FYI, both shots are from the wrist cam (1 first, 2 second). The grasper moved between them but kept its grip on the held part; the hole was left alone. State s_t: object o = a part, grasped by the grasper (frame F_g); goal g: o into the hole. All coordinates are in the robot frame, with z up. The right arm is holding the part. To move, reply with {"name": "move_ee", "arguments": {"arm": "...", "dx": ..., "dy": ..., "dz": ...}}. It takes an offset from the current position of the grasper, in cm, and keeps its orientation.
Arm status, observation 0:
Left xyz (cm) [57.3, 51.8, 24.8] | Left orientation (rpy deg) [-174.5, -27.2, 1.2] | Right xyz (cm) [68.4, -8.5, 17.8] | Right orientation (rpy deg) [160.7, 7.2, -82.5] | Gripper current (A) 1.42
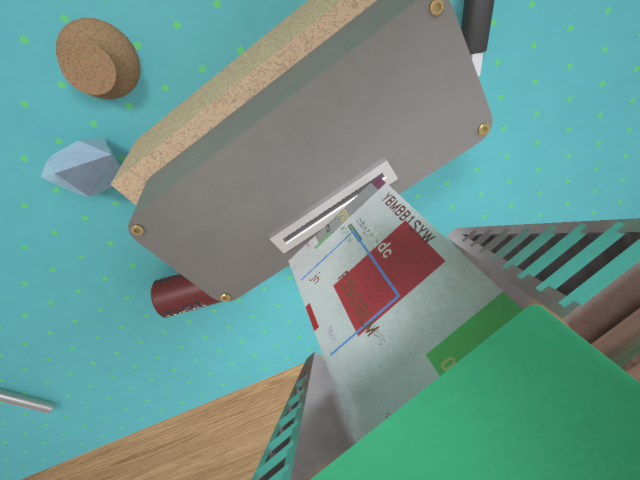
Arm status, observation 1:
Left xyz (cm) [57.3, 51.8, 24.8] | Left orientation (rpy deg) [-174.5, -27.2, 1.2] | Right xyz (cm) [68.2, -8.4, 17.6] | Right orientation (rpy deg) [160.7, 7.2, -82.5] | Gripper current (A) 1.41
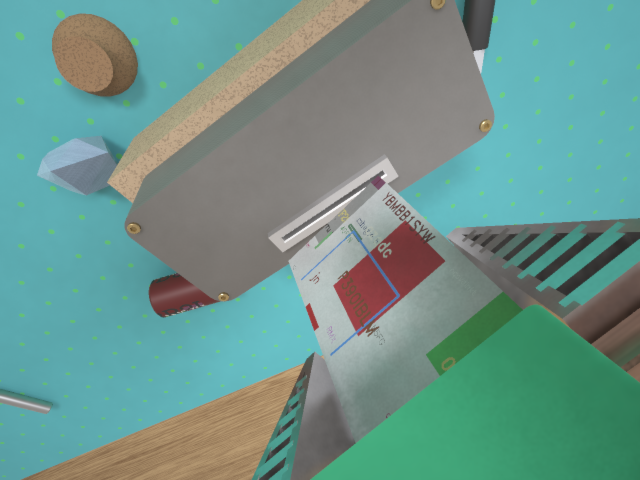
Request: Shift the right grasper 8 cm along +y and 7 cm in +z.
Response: {"name": "move_ee", "arguments": {"arm": "right", "dx": 0.0, "dy": 8.0, "dz": 7.0}}
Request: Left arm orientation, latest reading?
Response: [-174.5, -27.2, 1.2]
